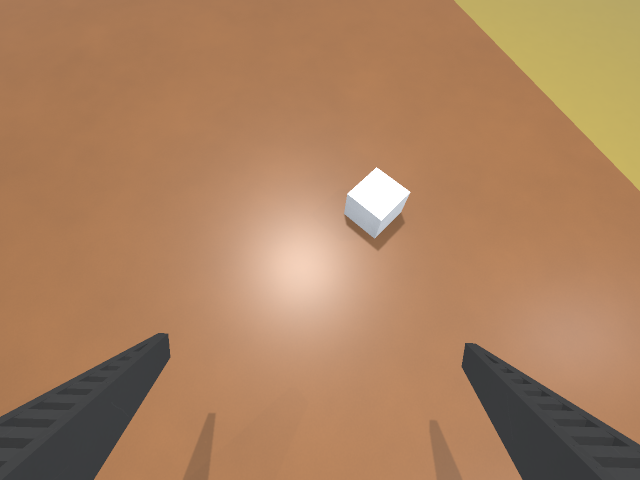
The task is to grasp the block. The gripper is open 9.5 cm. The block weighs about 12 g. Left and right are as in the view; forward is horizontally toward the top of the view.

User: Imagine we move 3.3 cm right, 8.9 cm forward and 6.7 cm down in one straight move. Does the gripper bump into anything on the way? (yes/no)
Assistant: yes

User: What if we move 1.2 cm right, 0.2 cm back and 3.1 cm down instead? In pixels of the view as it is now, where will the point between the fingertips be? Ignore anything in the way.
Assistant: (345, 365)

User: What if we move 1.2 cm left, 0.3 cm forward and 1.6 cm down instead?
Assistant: (284, 347)

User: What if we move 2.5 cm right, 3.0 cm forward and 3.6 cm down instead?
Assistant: (370, 291)
